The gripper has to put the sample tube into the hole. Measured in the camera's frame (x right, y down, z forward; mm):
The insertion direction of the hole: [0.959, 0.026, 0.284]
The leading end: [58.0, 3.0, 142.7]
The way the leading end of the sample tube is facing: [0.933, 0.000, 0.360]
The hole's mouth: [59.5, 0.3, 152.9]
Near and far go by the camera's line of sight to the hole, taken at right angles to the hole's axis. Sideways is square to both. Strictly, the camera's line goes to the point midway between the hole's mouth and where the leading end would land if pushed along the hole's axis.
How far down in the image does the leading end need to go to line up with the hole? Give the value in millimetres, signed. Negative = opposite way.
-2.8

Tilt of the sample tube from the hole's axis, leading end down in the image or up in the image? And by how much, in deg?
1° up

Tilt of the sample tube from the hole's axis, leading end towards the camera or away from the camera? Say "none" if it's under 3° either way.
away

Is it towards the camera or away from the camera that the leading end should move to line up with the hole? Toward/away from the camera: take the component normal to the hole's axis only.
away
